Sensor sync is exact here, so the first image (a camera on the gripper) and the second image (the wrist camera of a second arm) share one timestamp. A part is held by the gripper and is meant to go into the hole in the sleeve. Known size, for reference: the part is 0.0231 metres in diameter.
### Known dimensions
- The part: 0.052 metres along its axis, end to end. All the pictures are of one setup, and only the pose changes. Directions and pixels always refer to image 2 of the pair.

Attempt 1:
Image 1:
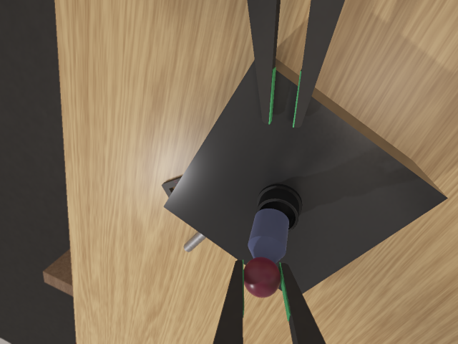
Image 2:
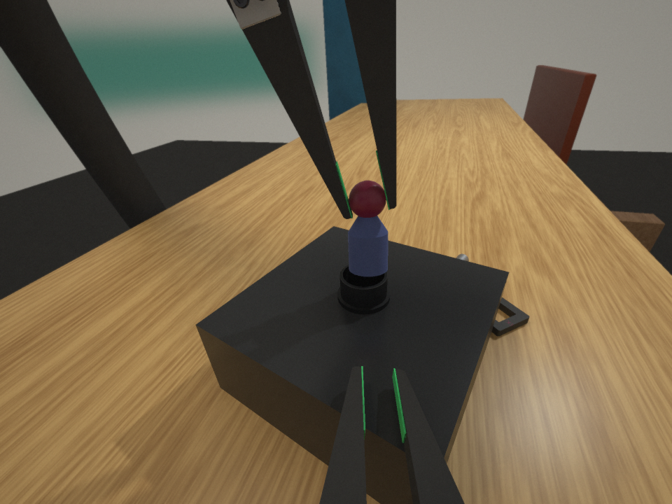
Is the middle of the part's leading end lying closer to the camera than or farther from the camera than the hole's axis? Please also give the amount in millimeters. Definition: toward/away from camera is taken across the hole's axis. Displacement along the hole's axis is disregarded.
Farther, 1.7 mm
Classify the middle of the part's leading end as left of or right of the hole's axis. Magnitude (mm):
Right, 2.8 mm
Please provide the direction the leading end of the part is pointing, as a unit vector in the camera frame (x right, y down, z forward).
[0.05, 0.94, 0.35]

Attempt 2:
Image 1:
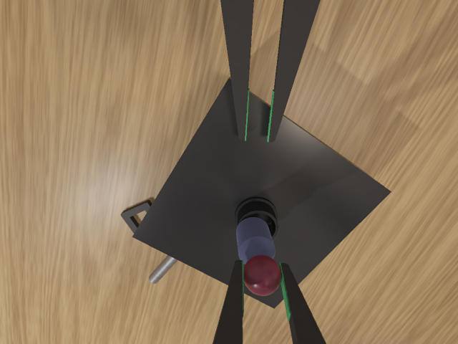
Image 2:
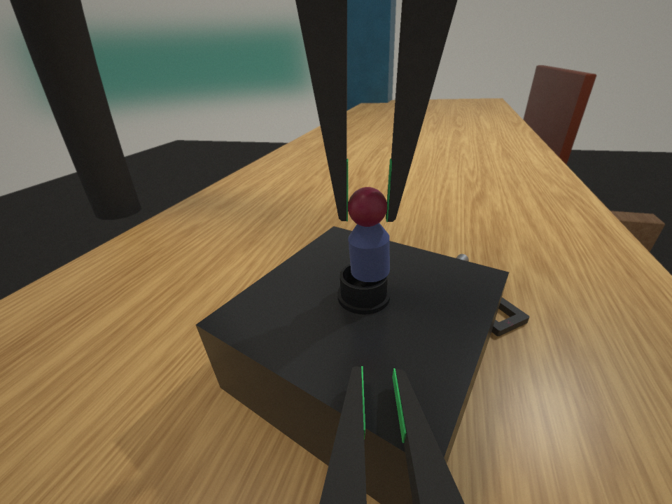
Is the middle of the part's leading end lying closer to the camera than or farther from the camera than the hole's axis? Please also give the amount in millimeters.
Farther, 1.5 mm
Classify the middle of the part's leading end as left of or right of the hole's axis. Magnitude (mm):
Right, 4.0 mm
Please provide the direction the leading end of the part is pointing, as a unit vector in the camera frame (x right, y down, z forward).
[0.09, 0.83, 0.55]
